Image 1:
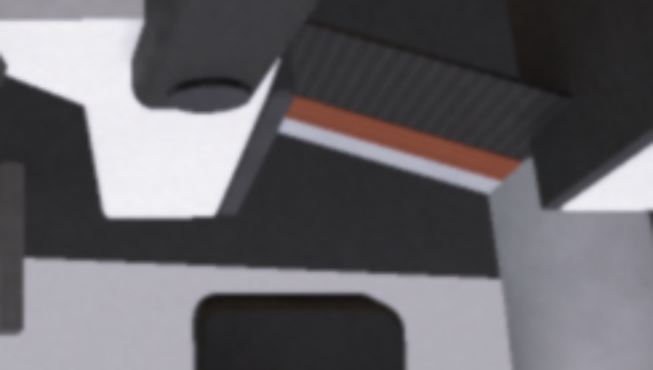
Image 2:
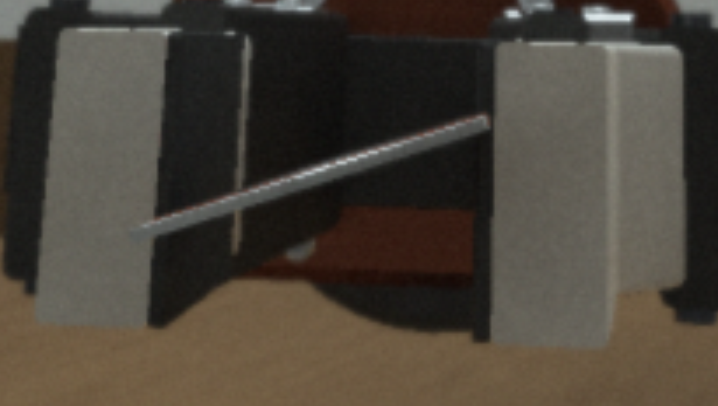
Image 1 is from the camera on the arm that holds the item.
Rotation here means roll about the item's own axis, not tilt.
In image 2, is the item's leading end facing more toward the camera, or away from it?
Toward

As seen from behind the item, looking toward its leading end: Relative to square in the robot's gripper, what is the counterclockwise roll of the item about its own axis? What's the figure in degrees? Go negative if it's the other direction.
-19

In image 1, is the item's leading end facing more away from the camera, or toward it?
Away

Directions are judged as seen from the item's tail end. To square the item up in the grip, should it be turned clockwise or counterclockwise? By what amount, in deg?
Counterclockwise, 19°

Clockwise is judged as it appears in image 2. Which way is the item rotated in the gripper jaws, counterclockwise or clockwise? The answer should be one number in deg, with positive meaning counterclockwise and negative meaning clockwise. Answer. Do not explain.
19
